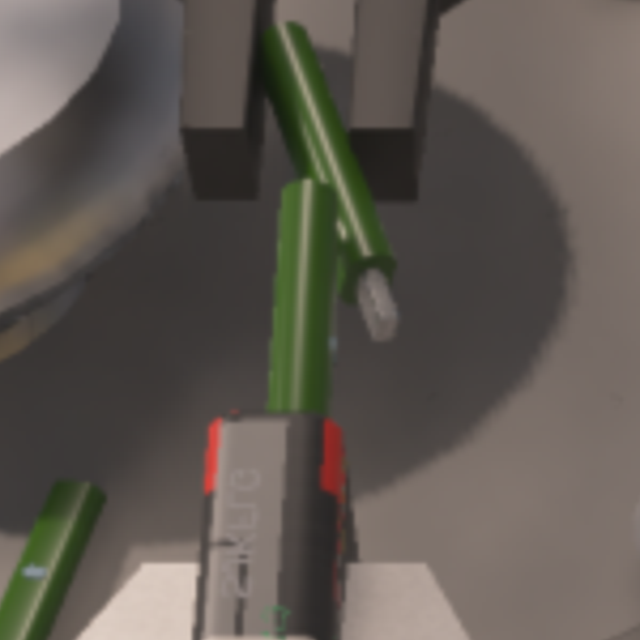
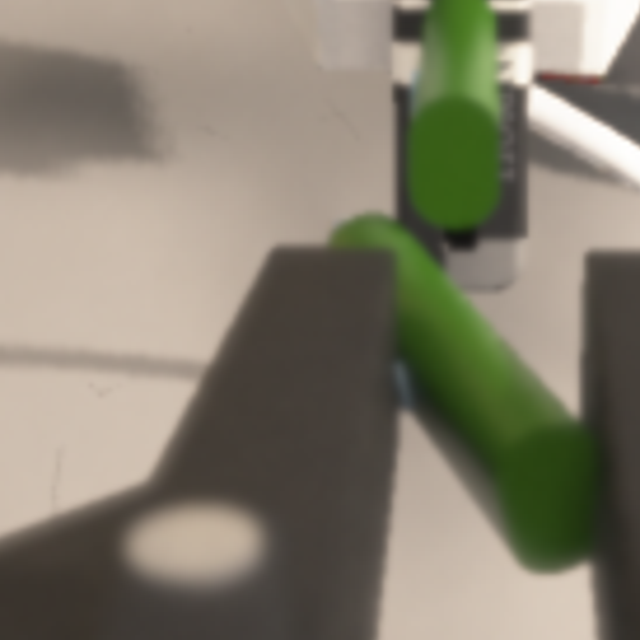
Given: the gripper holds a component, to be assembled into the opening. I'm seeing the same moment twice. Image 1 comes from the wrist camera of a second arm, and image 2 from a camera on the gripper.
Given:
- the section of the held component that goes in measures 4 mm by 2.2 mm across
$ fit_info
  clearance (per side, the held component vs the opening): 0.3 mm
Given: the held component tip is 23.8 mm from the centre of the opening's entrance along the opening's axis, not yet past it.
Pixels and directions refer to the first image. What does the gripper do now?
Swing the component's rear end 18.6° right, pivoting on its tip. Twist it 13.3° clockwise, as seen from its rear end. Shift the component 6.9 mm left and 7.2 mm to the far side. Then push it straight in.

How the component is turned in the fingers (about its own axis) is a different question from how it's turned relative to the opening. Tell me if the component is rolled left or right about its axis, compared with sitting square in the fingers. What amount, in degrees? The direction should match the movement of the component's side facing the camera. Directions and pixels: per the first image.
13.3° right
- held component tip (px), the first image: [386, 329]
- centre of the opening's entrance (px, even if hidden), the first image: [308, 571]
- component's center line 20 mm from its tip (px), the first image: [330, 180]
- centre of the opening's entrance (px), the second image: [459, 224]
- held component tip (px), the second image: [347, 242]
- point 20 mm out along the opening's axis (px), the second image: [457, 313]
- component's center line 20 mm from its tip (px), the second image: [436, 352]
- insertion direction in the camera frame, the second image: [-0.05, -0.43, 0.90]
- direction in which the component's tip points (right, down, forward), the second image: [-0.36, -0.41, 0.84]
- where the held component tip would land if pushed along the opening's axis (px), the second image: [367, 145]
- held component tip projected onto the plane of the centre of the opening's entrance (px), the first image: [380, 543]
